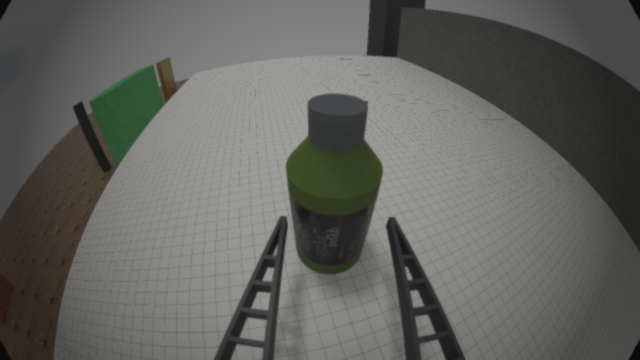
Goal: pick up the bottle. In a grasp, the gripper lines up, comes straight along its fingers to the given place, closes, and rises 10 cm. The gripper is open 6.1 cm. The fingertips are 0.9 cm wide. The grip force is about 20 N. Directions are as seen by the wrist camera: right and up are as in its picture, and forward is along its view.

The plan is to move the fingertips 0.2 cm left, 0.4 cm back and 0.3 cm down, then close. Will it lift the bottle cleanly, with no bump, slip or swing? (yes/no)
no
